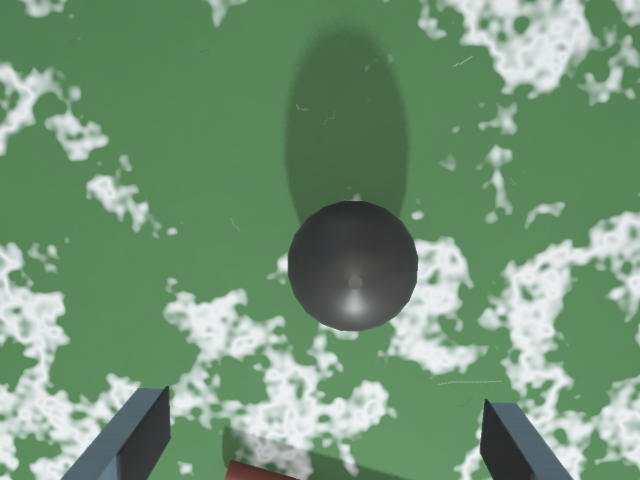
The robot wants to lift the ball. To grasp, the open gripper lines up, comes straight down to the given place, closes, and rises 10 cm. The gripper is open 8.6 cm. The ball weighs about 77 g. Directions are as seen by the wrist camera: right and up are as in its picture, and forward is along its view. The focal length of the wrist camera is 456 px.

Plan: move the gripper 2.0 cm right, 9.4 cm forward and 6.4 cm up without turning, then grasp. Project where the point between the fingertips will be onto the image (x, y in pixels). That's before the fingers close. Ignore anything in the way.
(365, 210)

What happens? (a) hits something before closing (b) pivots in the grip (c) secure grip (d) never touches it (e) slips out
e
